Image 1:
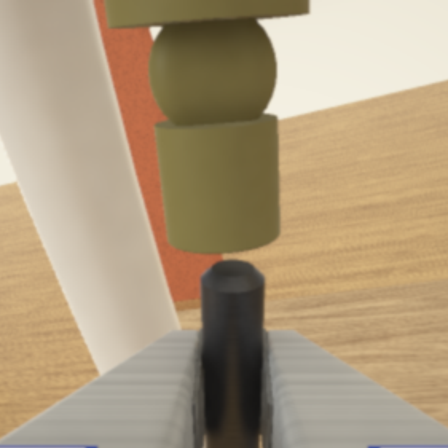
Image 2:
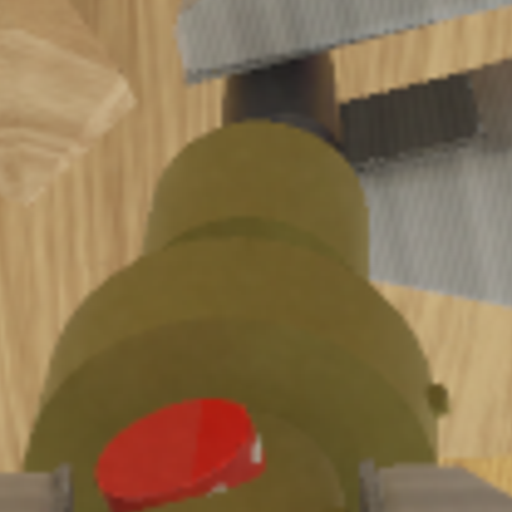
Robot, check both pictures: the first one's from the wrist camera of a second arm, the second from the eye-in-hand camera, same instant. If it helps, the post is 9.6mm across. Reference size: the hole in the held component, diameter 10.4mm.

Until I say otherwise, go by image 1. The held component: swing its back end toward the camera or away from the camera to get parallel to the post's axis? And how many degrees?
4° toward
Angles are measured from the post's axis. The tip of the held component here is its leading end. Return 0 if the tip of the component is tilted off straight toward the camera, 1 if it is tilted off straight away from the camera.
0
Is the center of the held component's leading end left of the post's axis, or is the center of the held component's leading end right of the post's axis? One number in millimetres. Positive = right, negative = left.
-1
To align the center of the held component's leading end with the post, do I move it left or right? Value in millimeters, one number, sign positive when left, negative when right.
-1
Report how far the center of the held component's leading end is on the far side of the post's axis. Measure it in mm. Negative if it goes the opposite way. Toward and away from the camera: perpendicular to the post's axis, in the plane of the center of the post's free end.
2
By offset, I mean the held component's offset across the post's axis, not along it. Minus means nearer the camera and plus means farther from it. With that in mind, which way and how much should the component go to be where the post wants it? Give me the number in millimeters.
-2 mm
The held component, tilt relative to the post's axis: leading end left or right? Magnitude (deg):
4° right
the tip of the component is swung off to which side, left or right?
right
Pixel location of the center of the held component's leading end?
(224, 236)
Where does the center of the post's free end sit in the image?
(232, 267)
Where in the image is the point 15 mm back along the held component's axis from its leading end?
(216, 124)
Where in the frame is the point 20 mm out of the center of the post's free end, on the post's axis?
(232, 118)
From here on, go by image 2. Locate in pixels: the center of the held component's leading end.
(259, 224)
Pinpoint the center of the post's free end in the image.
(284, 183)
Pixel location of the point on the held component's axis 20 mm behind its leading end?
(244, 362)
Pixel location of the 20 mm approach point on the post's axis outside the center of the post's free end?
(289, 292)
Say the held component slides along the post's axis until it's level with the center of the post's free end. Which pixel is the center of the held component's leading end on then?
(258, 205)
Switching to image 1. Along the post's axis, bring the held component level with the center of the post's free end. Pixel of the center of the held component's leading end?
(224, 261)
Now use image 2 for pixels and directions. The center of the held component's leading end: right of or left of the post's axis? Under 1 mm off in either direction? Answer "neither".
Left
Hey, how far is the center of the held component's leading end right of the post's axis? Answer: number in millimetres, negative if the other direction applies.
-2
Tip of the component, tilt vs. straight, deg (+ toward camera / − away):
4°
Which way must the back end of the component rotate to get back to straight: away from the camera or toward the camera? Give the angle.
Toward the camera, 4°
